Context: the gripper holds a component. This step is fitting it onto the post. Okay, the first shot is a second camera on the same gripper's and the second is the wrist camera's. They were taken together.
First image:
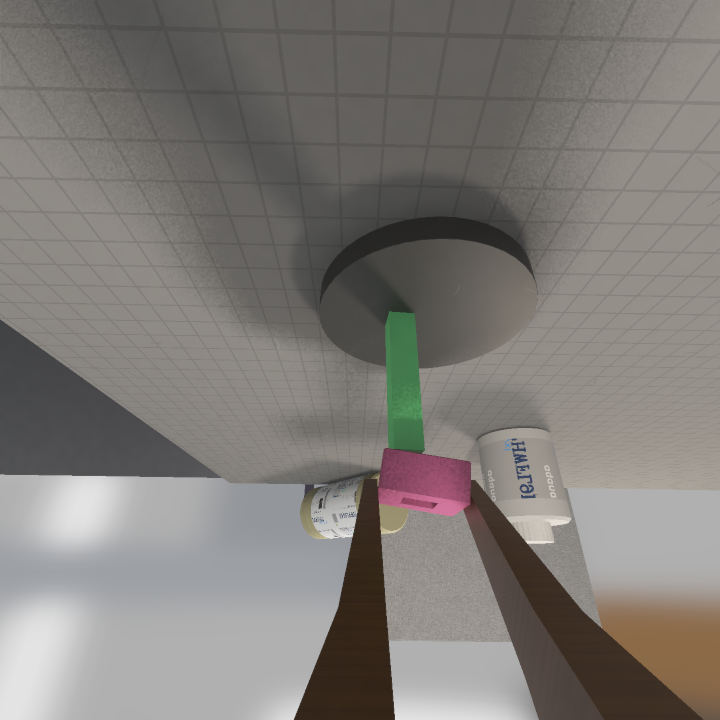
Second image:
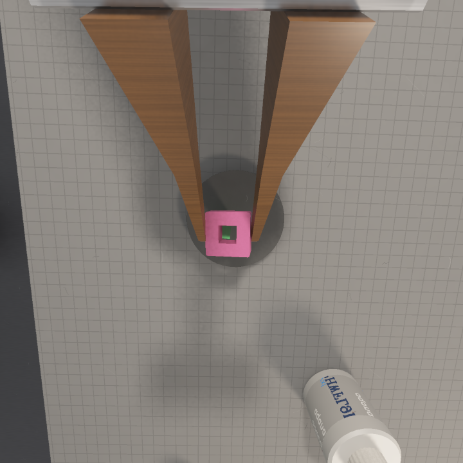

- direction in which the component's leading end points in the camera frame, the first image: [0.17, -0.85, 0.49]
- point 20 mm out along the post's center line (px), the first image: (409, 522)
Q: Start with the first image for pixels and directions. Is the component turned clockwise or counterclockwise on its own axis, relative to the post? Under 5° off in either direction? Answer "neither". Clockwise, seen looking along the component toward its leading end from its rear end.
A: counterclockwise
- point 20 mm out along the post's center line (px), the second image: (221, 236)
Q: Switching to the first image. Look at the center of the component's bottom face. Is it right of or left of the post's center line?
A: right
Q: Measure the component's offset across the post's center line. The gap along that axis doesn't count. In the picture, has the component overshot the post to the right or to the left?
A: It has overshot to the right.
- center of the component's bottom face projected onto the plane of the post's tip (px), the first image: (420, 454)
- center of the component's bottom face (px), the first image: (421, 465)
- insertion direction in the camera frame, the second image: [-0.01, -0.16, 0.99]
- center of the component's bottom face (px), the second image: (230, 231)
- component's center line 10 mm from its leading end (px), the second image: (227, 234)
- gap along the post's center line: 3.6 mm
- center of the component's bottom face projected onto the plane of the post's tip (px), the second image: (230, 230)
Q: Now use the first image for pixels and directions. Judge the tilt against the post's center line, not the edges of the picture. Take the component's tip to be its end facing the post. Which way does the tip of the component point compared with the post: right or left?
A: Right
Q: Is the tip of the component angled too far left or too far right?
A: Too far right
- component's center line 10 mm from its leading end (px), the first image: (418, 498)
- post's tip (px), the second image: (222, 230)
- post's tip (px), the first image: (406, 453)
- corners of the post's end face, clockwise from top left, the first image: (393, 448), (424, 450), (417, 458), (388, 457)
